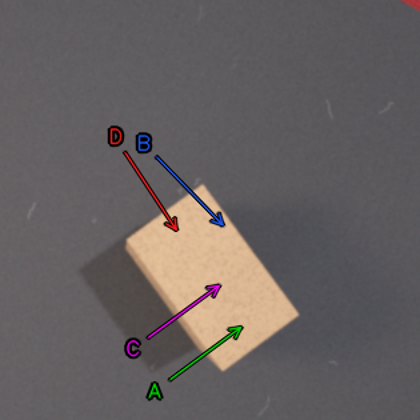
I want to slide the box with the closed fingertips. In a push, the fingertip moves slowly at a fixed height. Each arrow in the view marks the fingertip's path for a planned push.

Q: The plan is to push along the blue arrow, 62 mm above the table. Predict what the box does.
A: It slides, and turns clockwise by about 25° (seen from above).
